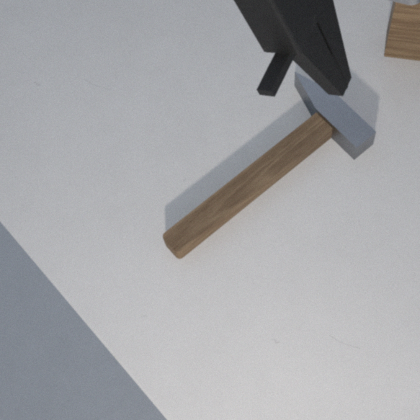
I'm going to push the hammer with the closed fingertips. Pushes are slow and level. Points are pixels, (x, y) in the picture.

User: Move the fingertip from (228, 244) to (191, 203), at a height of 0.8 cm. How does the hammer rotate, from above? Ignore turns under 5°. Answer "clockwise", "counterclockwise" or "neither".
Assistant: clockwise
